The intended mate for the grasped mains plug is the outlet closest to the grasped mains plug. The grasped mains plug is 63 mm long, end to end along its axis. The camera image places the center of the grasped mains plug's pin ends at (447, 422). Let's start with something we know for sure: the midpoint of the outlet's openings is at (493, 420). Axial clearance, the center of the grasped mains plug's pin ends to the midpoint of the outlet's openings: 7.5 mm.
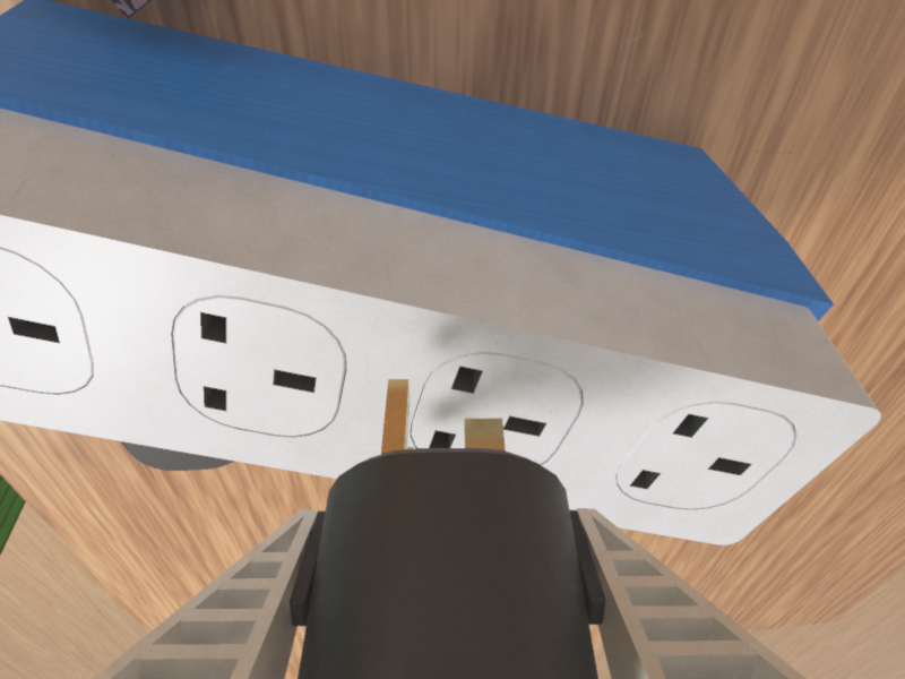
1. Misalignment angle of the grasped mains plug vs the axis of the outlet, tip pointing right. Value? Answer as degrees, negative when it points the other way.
-2
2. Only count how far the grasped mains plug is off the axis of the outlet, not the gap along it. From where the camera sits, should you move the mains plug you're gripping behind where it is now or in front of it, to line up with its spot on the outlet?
Behind
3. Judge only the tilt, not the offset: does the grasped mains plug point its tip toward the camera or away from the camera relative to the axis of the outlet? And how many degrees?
Toward, 2 degrees
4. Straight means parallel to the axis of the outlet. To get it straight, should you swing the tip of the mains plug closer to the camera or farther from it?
farther
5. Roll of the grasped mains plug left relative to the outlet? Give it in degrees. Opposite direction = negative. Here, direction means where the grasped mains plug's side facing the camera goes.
14
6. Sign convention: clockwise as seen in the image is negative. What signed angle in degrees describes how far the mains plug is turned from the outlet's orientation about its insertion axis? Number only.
14
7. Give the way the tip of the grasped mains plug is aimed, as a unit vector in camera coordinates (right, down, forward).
[-0.01, -0.69, 0.72]
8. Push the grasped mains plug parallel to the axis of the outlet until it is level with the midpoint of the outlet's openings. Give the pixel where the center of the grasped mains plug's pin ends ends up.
(448, 396)
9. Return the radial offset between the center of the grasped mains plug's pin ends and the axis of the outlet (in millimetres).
12.9 mm
